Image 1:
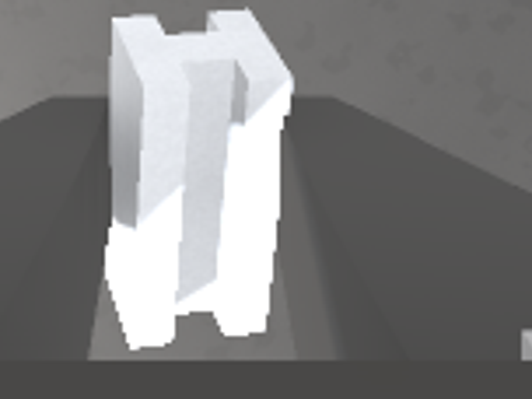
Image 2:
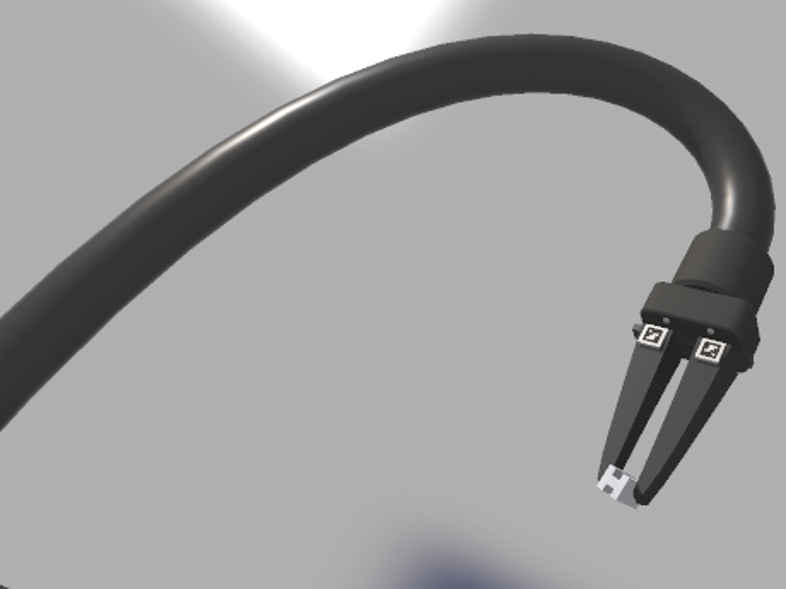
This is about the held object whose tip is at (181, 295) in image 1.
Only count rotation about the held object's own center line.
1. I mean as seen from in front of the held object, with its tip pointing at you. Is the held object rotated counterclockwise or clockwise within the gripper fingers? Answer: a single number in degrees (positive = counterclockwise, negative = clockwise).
-15
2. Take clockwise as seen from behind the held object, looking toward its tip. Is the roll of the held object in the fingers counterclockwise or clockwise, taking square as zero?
counterclockwise
